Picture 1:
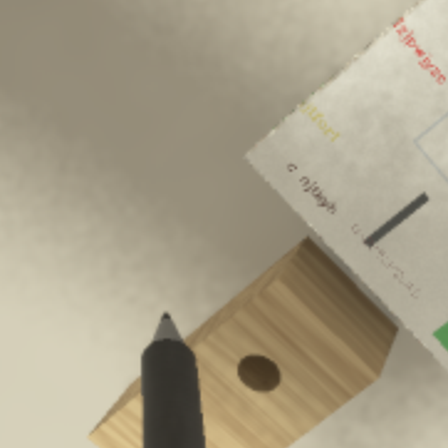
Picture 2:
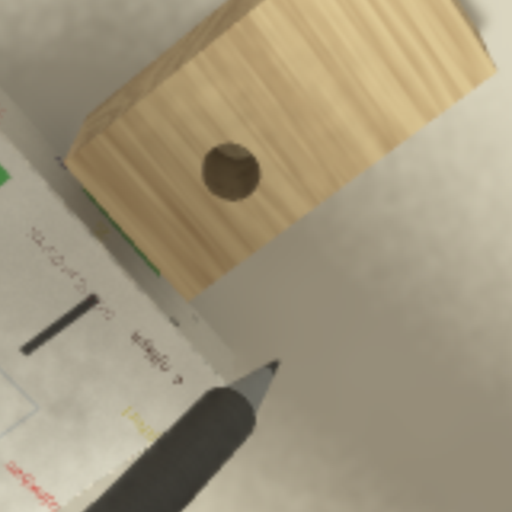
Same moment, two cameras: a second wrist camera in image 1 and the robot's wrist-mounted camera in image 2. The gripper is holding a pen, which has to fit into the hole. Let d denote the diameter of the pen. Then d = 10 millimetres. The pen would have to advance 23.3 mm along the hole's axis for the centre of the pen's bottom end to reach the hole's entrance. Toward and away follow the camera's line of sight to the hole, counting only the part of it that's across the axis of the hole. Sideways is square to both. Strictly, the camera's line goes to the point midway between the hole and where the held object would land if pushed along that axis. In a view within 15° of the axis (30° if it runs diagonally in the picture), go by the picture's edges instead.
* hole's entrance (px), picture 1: [259, 373]
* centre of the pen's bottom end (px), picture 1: [166, 313]
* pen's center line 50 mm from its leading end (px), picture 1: [173, 430]
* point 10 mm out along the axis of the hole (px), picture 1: [247, 392]
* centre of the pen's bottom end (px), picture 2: [277, 362]
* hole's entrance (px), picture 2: [231, 172]
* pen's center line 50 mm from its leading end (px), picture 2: [153, 492]
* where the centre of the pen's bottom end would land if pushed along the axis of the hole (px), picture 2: [279, 308]
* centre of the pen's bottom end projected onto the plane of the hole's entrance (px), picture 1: [201, 273]
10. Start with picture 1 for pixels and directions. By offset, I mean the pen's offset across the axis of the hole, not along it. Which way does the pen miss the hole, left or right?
left
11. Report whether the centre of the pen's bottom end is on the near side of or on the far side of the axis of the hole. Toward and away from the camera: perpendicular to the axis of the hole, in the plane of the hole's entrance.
near side
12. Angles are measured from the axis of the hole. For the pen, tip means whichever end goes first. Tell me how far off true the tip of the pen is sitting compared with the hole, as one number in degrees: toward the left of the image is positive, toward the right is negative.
16°
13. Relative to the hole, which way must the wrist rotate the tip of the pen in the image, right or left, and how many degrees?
Right, 16 degrees
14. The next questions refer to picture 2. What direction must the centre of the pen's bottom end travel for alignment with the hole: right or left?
left
